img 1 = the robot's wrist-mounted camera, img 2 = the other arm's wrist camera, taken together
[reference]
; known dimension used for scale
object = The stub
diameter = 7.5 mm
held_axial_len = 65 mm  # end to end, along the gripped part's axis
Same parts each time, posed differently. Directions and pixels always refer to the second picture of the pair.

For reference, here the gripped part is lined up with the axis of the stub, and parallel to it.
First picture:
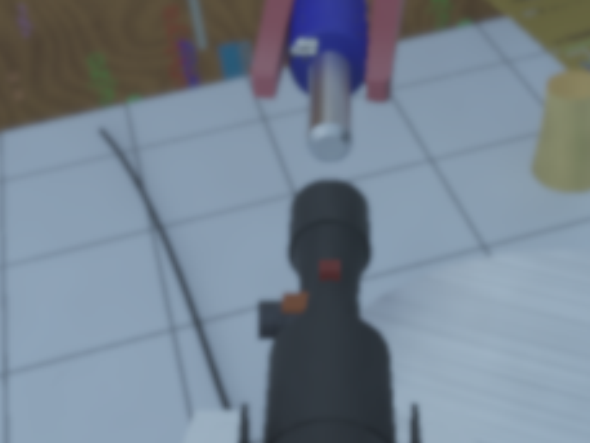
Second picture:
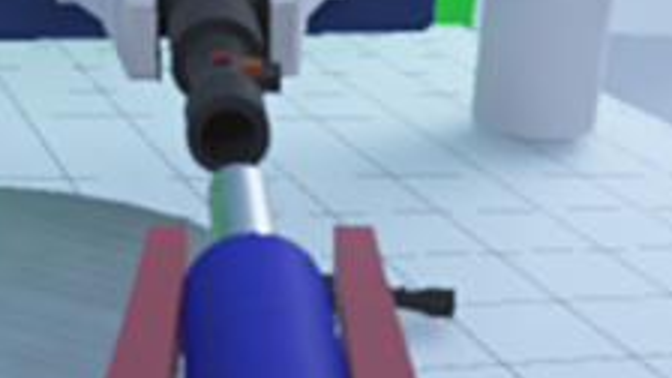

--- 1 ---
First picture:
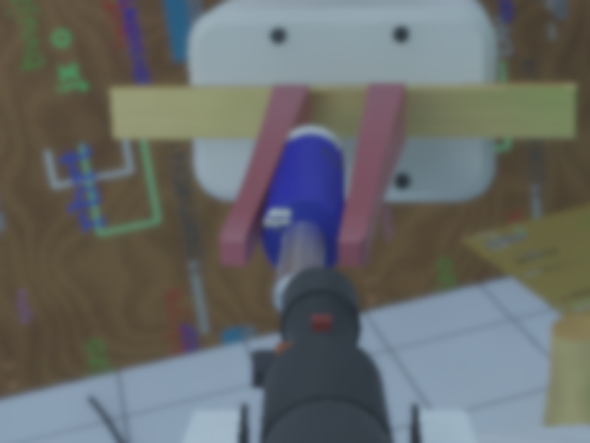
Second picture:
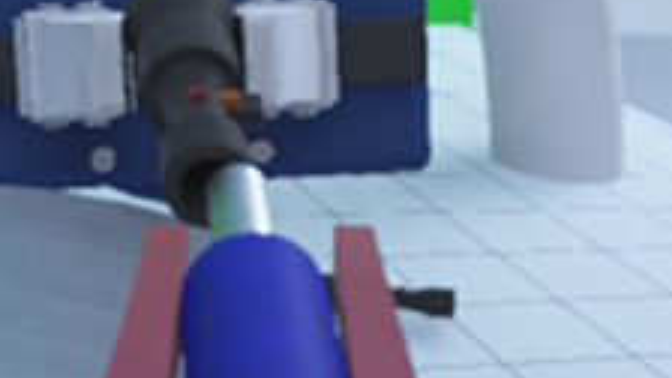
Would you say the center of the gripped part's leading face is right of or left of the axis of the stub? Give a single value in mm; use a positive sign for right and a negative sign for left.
-3.3
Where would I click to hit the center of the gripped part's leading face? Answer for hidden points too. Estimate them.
[209, 187]
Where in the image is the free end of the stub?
[236, 189]
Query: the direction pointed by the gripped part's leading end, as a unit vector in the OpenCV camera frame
[0.11, 0.45, -0.89]

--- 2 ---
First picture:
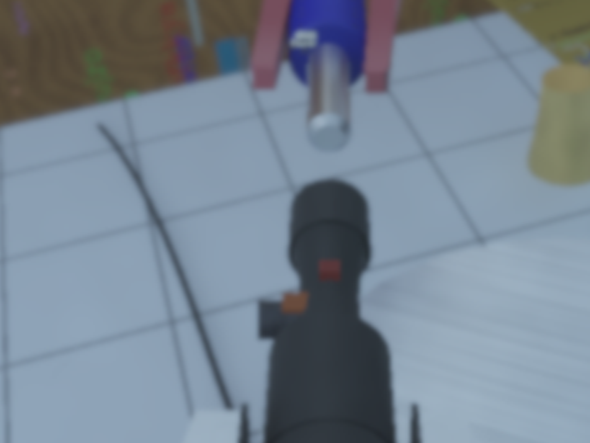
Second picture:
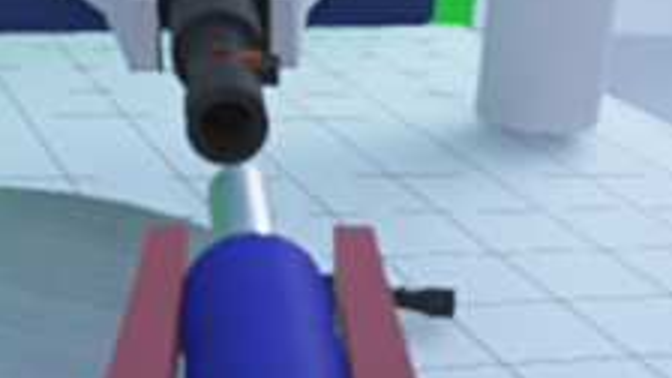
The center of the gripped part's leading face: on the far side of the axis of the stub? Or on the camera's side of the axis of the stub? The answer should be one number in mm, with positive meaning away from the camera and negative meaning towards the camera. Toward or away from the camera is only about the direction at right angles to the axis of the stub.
-0.1
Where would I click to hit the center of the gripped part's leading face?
[227, 127]
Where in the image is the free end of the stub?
[236, 189]
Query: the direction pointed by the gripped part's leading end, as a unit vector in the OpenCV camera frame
[0.07, 0.43, -0.90]
